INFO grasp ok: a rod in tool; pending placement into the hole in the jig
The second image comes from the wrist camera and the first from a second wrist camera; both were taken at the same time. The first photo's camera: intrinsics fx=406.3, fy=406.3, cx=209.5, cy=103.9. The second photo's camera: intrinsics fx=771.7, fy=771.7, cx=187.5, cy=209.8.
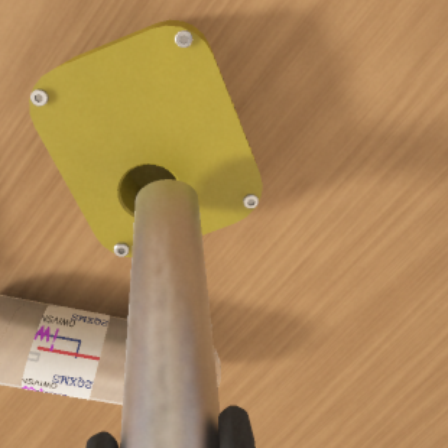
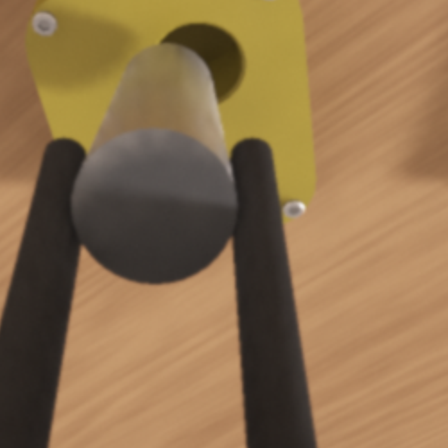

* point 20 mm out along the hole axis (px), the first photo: [141, 232]

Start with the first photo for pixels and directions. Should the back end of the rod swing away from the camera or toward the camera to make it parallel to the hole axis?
toward

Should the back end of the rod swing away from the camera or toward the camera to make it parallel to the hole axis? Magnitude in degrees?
18° toward

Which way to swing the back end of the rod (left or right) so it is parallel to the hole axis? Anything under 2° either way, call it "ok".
left

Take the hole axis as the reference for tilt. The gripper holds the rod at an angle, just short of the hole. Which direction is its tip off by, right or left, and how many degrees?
Left, 7 degrees
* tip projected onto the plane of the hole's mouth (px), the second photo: [167, 68]

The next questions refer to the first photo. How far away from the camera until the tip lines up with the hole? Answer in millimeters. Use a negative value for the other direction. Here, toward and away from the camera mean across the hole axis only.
+2.5

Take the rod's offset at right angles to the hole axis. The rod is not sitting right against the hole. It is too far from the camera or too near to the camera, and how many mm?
Too near to the camera, by 2.5 mm.
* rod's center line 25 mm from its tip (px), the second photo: [163, 119]
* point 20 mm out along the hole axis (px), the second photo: [198, 121]

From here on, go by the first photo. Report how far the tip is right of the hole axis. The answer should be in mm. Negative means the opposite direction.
+5.2

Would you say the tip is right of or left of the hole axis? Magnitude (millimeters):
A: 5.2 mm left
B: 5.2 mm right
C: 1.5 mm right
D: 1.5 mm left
B
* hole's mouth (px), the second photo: [197, 66]
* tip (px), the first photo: [167, 201]
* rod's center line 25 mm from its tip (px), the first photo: [168, 288]
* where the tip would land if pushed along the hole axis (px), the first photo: [168, 187]
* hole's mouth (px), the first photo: [149, 192]
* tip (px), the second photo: [166, 89]
